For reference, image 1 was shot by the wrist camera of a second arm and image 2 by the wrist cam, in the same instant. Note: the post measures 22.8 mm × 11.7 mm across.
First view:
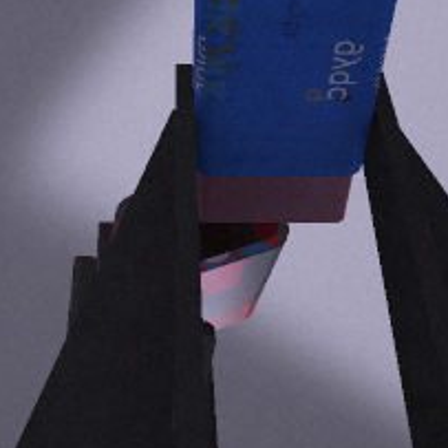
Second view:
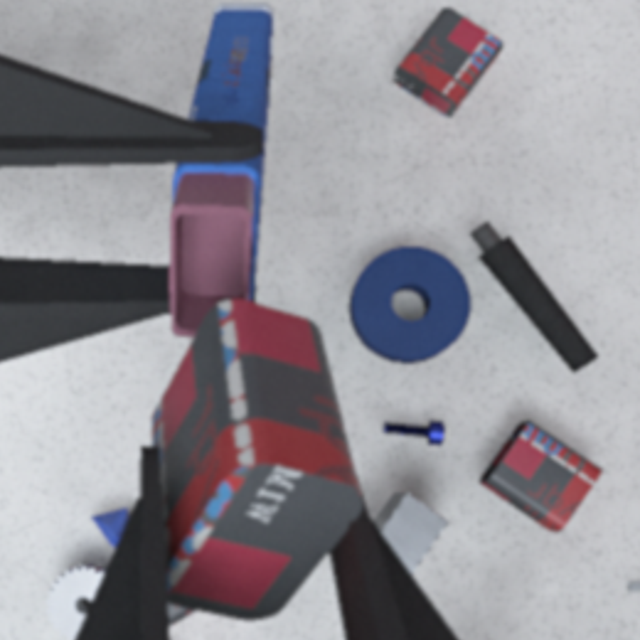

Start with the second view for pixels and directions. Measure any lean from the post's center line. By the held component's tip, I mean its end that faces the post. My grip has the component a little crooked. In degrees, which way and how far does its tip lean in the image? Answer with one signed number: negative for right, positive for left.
9°

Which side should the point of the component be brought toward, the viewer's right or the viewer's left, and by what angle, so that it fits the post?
The viewer's right, 9°

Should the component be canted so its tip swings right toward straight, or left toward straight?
Right

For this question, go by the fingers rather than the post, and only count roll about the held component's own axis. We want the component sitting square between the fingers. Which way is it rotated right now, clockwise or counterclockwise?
Right now it's rotated clockwise, by 20°.

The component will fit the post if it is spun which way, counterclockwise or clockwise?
counterclockwise

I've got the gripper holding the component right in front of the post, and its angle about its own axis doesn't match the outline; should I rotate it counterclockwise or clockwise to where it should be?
Rotate it 22° counterclockwise.

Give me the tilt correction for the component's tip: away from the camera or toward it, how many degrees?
Away from the camera, 6°

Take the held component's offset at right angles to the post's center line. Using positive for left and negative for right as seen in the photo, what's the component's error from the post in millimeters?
-5 mm

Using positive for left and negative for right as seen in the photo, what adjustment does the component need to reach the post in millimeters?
+5 mm

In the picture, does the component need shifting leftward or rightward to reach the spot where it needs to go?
It needs shifting leftward.

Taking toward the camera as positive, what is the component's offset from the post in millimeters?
-9 mm
